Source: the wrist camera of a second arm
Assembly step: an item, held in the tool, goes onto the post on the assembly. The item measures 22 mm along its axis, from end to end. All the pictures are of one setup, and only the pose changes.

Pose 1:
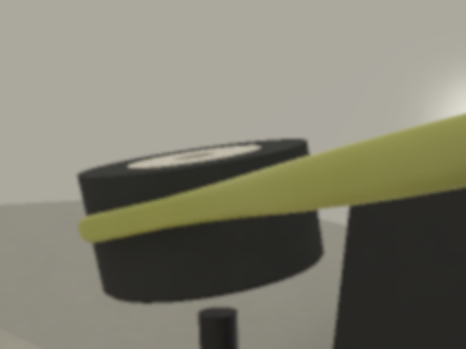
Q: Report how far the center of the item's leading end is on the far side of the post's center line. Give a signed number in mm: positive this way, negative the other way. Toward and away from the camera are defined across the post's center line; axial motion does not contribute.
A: 3.3
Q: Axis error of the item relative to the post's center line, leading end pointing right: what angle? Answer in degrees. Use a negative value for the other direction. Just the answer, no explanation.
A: 8
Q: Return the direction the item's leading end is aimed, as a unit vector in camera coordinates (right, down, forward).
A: [0.13, 0.96, 0.27]

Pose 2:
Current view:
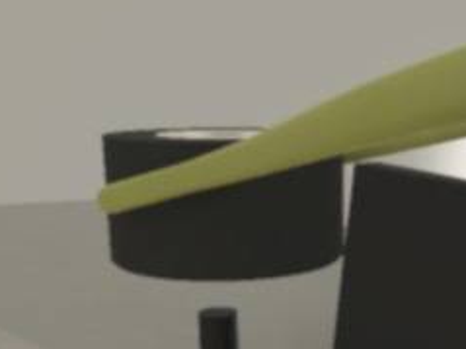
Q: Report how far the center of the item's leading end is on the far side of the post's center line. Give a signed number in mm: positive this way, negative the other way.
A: -2.6
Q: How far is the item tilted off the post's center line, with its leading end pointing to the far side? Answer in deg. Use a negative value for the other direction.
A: 0
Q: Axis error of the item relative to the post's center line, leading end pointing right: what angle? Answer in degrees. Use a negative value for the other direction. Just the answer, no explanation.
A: 0
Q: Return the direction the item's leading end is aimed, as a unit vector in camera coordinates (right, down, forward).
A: [-0.01, 0.97, 0.25]

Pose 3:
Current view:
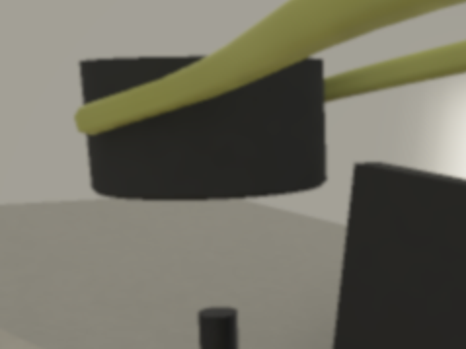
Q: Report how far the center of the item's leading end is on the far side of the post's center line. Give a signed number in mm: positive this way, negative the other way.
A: 0.0
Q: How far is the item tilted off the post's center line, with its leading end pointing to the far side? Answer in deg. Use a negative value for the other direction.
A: -1
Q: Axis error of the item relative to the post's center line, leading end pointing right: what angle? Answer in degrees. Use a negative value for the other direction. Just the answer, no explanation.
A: 1
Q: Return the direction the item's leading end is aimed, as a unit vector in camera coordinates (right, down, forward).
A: [0.01, 0.97, 0.24]

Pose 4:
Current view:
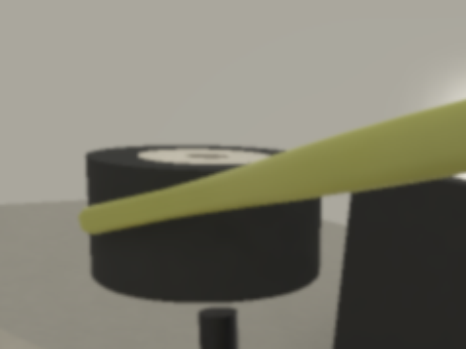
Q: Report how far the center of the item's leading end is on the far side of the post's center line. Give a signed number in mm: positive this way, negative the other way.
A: 1.1
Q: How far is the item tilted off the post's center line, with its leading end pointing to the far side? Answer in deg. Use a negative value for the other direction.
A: 1
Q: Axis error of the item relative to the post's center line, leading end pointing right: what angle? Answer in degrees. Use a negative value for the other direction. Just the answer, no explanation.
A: -2
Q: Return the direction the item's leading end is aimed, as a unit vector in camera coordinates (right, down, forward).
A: [-0.04, 0.96, 0.26]

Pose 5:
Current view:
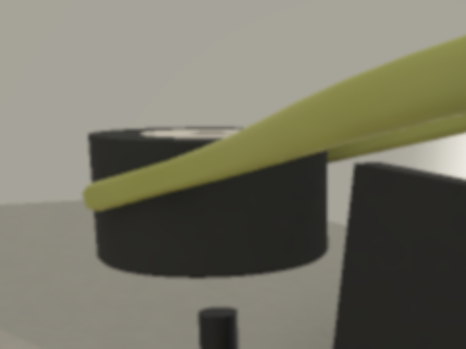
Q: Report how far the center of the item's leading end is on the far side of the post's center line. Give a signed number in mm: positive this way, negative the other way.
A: 0.0
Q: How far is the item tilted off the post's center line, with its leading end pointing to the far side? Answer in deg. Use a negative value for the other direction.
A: 0
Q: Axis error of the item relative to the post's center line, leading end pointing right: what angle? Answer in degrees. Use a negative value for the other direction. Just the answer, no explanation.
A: 0
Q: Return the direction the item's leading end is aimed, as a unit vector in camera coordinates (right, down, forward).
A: [-0.01, 0.97, 0.25]

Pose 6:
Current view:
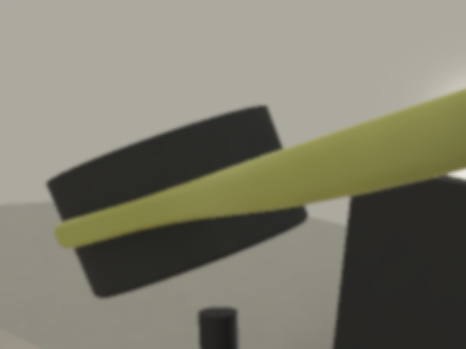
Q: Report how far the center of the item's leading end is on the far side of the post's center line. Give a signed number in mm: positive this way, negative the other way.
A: 1.2
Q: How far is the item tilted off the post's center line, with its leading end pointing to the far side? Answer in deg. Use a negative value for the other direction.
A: -8
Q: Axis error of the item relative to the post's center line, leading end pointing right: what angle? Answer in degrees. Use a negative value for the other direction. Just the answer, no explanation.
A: 19
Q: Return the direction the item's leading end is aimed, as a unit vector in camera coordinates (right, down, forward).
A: [0.34, 0.92, 0.17]

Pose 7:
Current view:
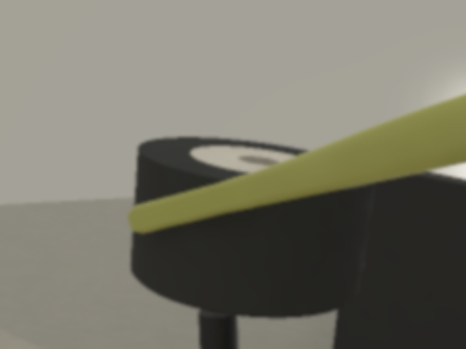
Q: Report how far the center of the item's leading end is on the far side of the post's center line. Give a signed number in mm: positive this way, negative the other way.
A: -2.7
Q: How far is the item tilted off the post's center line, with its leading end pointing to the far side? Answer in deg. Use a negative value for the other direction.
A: 5
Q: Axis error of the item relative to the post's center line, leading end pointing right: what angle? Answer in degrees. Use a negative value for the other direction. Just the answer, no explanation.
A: -7
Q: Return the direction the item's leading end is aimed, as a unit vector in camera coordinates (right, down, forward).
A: [-0.15, 0.94, 0.31]

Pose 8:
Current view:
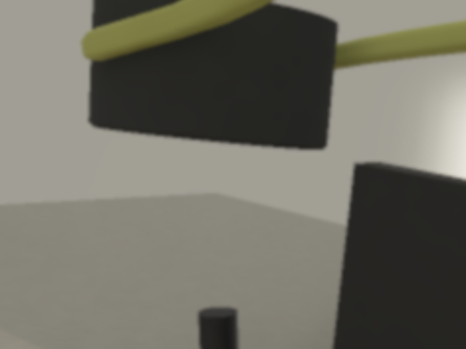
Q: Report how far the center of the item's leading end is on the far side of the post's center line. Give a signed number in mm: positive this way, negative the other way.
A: 0.0
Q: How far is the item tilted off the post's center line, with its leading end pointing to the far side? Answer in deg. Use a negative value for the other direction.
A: -2
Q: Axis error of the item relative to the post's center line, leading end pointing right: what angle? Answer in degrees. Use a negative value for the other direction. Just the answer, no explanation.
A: -6
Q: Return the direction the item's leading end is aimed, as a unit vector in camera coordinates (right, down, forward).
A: [-0.10, 0.98, 0.19]
